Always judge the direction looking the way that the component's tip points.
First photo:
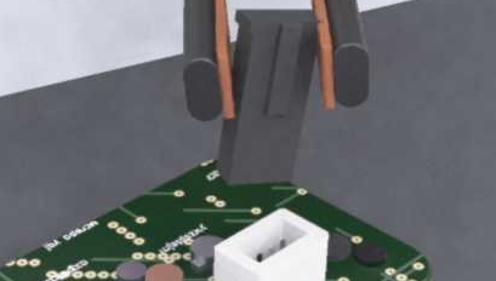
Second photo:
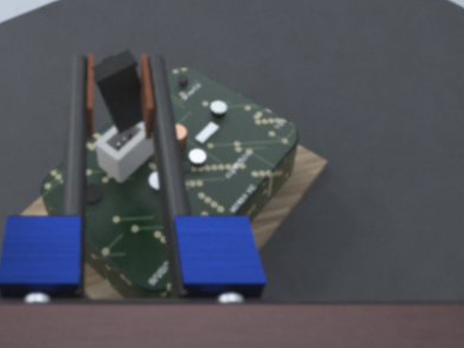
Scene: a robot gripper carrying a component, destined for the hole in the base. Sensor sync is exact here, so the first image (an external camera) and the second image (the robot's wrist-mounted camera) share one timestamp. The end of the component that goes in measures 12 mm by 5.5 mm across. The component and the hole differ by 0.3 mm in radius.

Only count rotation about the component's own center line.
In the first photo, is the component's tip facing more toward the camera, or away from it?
Away

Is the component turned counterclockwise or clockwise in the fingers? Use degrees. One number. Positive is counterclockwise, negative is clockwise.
23

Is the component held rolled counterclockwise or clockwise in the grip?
Counterclockwise
